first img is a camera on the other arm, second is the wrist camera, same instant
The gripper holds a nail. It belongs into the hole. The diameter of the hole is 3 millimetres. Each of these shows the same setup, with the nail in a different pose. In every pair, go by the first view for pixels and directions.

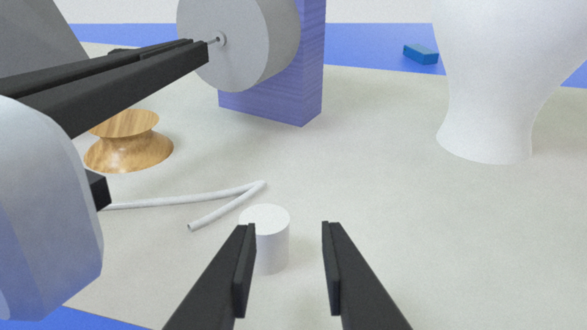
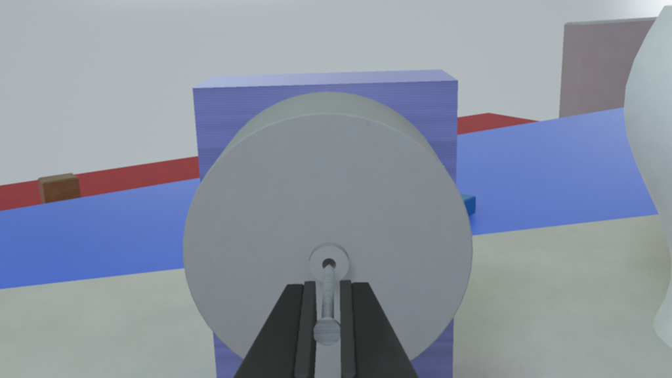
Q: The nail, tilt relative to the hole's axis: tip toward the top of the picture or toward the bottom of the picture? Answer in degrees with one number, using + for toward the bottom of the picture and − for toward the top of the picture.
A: 0
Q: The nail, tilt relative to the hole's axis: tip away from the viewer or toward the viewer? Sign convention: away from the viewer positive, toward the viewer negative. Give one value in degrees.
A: 0
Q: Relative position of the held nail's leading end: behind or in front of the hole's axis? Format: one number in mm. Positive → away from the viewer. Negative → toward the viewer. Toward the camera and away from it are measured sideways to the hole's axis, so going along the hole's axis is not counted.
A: 0.0
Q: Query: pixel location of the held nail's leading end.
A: (217, 39)
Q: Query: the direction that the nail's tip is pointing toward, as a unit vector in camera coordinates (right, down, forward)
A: [0.50, -0.44, 0.75]

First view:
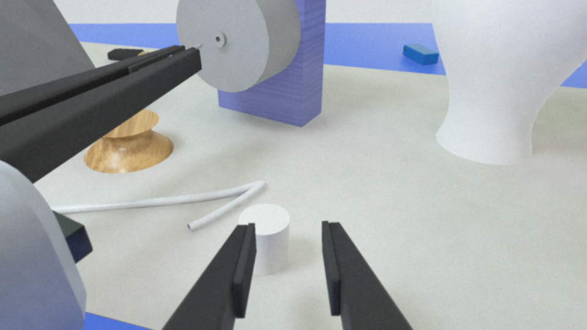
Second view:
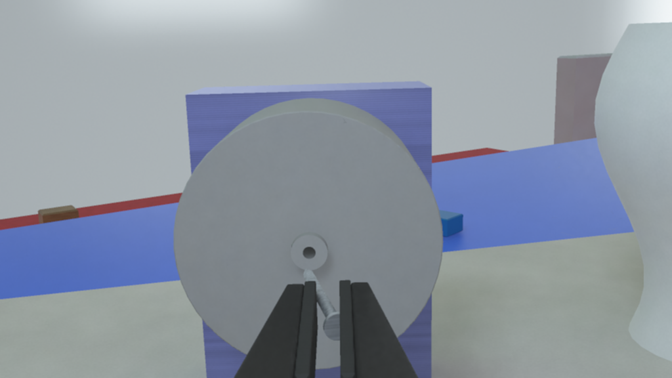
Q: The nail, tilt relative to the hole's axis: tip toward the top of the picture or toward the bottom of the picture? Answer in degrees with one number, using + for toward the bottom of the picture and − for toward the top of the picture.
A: -5
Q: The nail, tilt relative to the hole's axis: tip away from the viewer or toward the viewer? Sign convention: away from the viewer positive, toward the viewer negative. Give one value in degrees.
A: 12
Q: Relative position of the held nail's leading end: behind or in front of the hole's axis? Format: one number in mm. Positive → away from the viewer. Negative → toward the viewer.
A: 0.3
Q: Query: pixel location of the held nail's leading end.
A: (203, 44)
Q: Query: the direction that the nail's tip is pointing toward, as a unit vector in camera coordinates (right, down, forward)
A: [0.29, -0.48, 0.83]

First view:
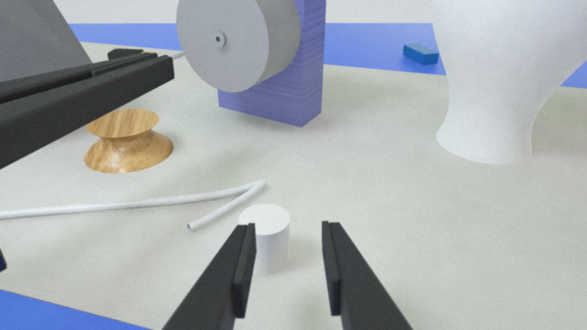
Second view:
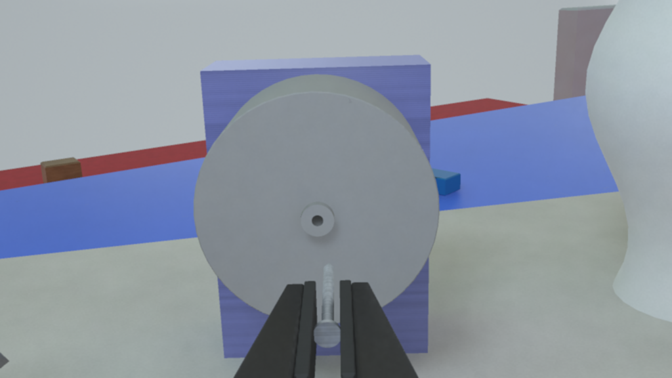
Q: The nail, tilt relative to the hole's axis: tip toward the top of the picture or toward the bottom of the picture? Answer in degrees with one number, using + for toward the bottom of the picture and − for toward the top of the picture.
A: 0
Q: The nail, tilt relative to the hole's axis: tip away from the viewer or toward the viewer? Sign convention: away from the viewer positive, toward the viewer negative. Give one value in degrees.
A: 0
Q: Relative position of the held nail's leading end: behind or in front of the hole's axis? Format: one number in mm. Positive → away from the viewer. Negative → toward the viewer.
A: -3.0
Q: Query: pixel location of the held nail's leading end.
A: (186, 52)
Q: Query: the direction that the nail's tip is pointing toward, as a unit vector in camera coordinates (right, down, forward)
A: [0.49, -0.44, 0.75]

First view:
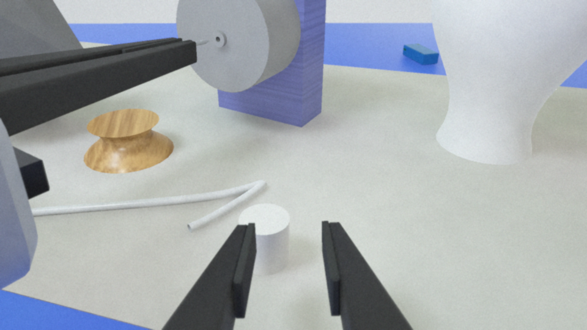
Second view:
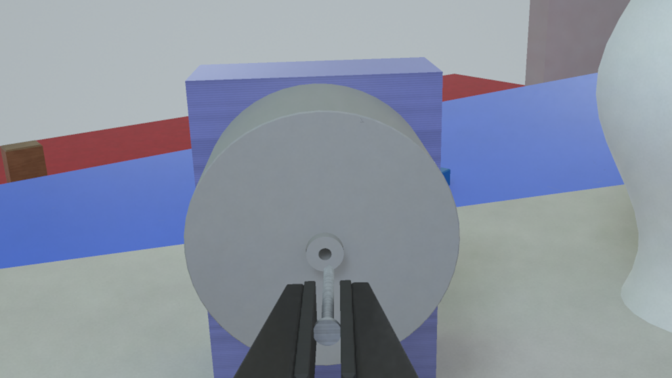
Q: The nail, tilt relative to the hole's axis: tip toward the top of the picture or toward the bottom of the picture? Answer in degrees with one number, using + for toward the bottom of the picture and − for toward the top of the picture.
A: 4
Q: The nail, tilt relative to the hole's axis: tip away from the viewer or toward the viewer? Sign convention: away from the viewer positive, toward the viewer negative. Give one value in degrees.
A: -1
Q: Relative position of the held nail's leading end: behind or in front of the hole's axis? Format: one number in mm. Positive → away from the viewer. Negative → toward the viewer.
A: -1.0
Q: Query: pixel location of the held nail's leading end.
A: (209, 40)
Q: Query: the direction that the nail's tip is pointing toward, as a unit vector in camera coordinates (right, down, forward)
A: [0.54, -0.37, 0.76]
